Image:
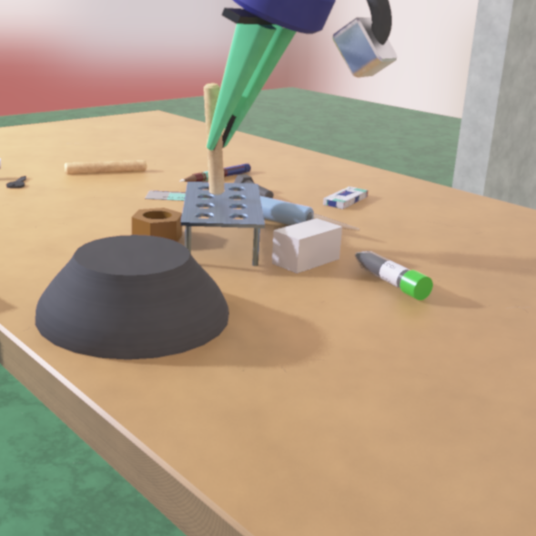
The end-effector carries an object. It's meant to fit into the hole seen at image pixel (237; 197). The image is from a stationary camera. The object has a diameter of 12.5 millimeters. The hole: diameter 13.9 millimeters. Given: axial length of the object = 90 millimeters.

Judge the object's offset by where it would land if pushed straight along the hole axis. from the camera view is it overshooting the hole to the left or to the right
to the left

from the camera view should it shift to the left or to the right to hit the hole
to the right

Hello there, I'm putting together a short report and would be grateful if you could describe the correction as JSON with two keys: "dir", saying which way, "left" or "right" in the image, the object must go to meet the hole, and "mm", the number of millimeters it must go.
{"dir": "right", "mm": 16.7}

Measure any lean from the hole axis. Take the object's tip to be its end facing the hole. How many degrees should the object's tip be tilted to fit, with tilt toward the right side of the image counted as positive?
-4.3°

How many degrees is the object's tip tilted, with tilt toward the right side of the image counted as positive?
4.3°
